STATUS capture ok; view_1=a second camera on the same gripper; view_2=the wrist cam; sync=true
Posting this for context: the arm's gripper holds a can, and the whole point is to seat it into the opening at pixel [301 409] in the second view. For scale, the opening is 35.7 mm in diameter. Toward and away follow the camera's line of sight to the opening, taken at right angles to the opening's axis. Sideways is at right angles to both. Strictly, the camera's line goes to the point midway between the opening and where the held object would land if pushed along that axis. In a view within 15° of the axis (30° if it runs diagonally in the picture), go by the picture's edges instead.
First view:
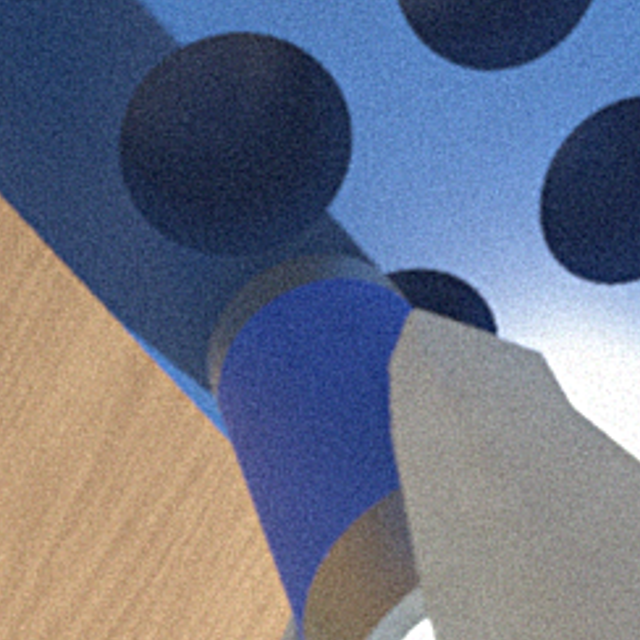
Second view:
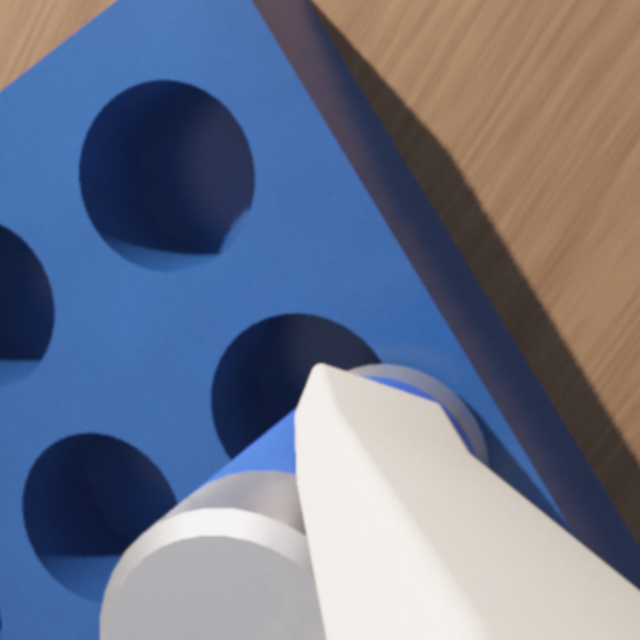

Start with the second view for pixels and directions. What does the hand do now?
Tilt the can's tail end 2.0° right, pivoting on its leading end. Shift the can 17.0 mm left and 6.8 mm up in the image. Then guide it straight in.
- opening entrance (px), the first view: (404, 361)
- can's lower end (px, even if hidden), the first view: (308, 343)
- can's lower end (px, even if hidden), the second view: (392, 456)
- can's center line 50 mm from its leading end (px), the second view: (302, 578)
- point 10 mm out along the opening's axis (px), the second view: (284, 425)
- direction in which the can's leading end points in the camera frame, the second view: [0.34, -0.11, 0.93]
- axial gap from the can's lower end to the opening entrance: 0.7 mm
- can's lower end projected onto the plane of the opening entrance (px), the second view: (393, 455)
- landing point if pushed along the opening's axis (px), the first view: (307, 341)
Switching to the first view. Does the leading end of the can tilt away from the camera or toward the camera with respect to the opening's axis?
toward
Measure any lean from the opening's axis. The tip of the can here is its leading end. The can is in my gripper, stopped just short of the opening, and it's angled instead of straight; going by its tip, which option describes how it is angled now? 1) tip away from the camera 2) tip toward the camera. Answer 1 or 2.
2
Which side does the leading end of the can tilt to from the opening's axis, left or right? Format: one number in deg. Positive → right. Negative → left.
-1.4
